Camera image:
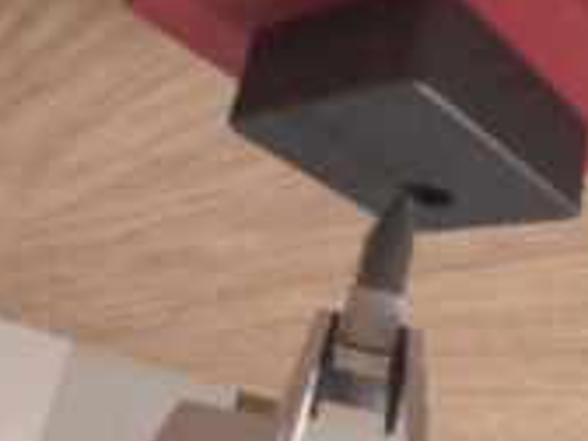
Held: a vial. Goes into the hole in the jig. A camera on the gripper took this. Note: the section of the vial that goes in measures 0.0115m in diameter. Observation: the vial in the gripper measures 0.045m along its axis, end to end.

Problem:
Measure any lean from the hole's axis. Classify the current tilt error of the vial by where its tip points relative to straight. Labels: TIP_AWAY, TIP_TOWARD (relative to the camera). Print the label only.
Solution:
TIP_TOWARD
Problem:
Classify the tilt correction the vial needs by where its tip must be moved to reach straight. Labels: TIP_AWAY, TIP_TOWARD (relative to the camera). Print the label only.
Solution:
TIP_AWAY
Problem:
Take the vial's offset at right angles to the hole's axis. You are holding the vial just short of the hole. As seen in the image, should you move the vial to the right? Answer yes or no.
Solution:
Yes
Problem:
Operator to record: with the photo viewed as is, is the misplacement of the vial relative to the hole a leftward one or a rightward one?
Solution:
Leftward
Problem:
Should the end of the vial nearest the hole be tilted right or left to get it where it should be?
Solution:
left
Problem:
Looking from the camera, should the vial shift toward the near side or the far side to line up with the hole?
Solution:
Far side
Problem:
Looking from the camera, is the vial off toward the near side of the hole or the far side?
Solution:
Near side
